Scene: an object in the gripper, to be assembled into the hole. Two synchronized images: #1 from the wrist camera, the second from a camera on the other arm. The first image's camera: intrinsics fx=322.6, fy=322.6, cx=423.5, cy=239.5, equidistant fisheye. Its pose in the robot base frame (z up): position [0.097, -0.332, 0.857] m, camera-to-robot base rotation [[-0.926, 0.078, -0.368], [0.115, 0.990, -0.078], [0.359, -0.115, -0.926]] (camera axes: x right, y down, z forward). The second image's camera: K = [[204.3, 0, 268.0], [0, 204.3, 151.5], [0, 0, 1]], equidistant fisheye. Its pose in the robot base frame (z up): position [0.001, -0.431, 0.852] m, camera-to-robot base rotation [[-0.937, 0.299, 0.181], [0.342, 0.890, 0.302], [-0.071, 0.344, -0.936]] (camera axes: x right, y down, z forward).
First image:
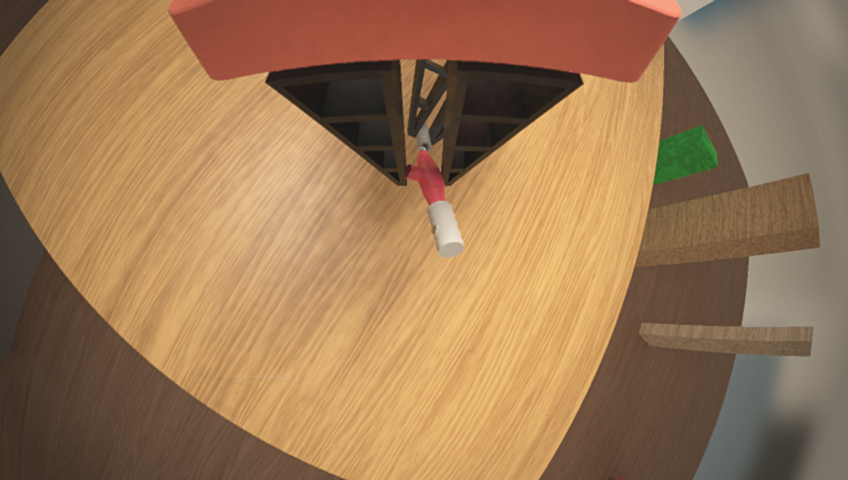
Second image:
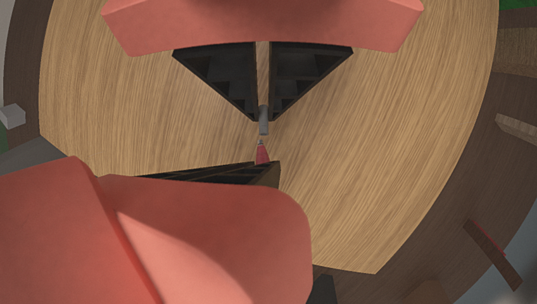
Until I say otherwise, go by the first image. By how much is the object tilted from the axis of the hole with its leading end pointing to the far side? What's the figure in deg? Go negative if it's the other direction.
-3.9

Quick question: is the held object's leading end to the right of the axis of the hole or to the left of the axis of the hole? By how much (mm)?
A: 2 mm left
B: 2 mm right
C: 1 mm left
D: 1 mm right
A

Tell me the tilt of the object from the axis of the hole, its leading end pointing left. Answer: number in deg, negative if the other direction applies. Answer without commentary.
5.2

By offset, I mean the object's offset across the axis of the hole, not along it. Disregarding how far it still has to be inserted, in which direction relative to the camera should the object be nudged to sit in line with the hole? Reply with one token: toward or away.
away
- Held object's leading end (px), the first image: (421, 149)
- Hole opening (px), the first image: (424, 147)
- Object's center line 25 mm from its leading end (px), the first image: (430, 178)
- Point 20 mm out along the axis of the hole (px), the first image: (427, 168)
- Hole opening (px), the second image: (263, 134)
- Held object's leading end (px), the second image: (260, 140)
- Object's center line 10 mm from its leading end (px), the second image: (261, 153)
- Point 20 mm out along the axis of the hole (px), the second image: (264, 160)
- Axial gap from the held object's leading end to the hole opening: 5 mm
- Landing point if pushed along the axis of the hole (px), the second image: (260, 134)
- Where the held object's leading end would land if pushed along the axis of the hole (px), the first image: (420, 144)

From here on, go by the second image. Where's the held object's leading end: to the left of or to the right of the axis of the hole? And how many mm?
3 mm left

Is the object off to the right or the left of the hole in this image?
The left
